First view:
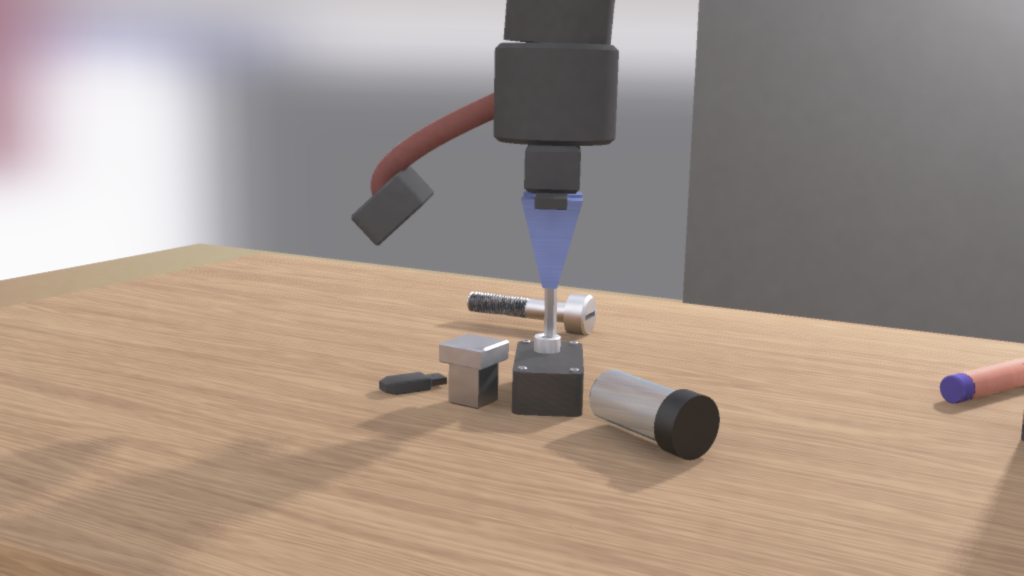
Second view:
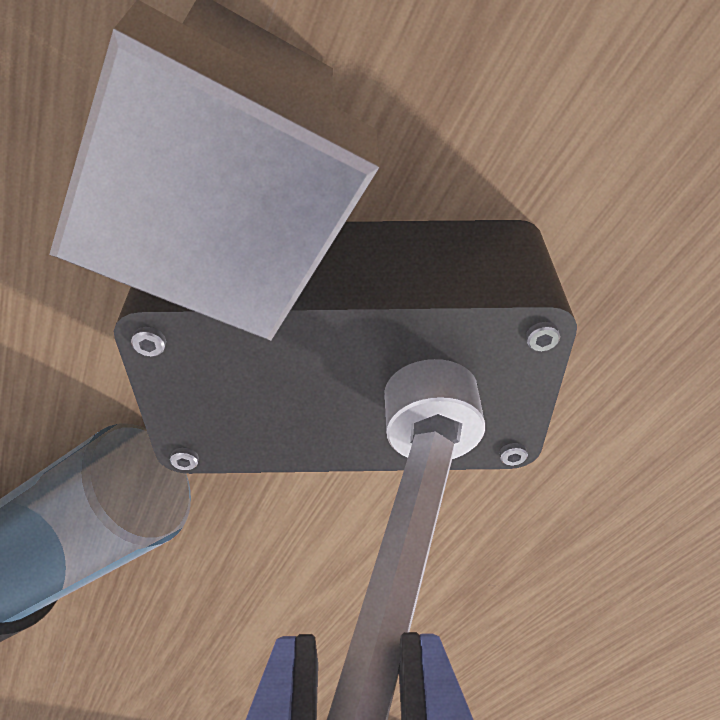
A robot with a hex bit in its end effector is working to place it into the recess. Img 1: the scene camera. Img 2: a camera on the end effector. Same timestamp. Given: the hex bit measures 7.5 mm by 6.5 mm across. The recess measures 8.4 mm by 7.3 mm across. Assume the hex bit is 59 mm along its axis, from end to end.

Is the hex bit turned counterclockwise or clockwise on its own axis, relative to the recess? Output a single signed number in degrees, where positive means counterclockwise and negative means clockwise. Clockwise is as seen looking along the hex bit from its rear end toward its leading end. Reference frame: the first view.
0
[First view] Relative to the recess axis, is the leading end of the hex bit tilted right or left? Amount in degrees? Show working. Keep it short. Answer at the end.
Leading end at [550, 334]
30 mm back along its center line: [550, 291]
If it were straight, that would be at [551, 286]
The difference has a component of 0.4 px left
At about 1.66 px/mm, that's 0.4 / 1.66 = 0.2 mm
Its rear end leans asin(0.2 / 30) = 0° that way
Answer: 0°
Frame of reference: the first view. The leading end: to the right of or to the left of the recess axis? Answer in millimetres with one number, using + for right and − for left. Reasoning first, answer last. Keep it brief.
Leading end at [550, 334], recess at [547, 336]
Gap along the axis ≈ 1.0 mm
Pushed straight in, it lands at [550, 336]
Its miss has a component of 2.7 px right
Scale that way ≈ 1.64 px/mm
Offset = 2.7 / 1.64 = 1.6 mm
Answer: 1.6
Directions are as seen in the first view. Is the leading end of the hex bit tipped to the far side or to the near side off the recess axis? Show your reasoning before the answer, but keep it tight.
If it were straight, the hex bit would be seen about 76° from end-on
It's seen about 59° from end-on
Its rear end leans 76 - 59 = 17° to the near side, so its leading end points to the far side
Answer: far side
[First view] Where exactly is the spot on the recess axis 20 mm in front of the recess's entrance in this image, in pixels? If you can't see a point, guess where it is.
[548, 304]
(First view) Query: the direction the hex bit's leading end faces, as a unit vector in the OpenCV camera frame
[0.00, 0.88, 0.48]
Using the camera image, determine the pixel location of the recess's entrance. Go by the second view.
[436, 433]
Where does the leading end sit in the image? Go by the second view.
[434, 444]
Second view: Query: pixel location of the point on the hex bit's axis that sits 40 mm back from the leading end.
[365, 690]
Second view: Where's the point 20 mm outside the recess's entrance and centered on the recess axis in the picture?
[450, 542]
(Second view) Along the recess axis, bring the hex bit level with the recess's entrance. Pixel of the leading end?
[433, 439]
